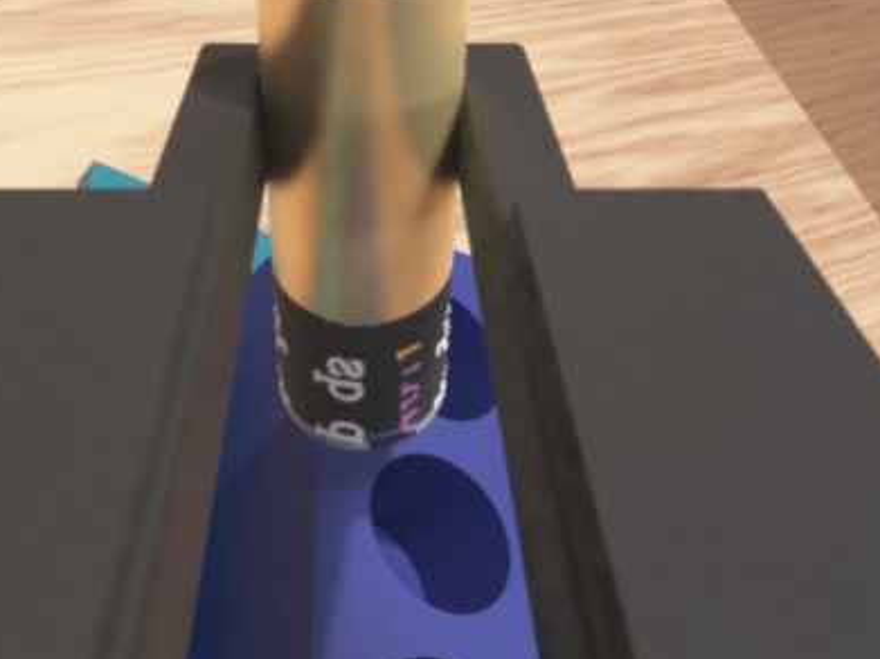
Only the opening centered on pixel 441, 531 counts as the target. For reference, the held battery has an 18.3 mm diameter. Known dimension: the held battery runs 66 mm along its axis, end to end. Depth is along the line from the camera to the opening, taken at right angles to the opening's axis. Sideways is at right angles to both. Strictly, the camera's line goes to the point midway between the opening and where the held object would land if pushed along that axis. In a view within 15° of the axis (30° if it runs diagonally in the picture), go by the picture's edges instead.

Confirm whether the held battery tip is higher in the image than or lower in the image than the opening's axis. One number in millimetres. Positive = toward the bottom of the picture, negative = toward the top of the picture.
-18.5
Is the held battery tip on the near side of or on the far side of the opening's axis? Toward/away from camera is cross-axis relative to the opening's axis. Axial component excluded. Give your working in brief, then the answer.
Tip at [362, 381], opening at [441, 531]
Gap along the axis ≈ 10.6 mm
Pushed straight in, it lands at [311, 425]
Its miss has a component of 39.2 px to the near side
Scale that way ≈ 6.25 px/mm
Offset = 39.2 / 6.25 = 6.3 mm
So: Near side
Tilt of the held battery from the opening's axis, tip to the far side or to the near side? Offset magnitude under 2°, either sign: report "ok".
Far side
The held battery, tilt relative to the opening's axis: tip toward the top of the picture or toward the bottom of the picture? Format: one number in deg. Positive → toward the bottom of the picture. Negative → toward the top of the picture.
+25
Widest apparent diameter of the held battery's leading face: 165 px
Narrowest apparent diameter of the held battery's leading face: 135 px
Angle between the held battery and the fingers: 62°
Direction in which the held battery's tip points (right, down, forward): [0.00, 0.70, 0.72]
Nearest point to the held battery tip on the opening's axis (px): [496, 491]
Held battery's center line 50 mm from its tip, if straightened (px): [660, 121]
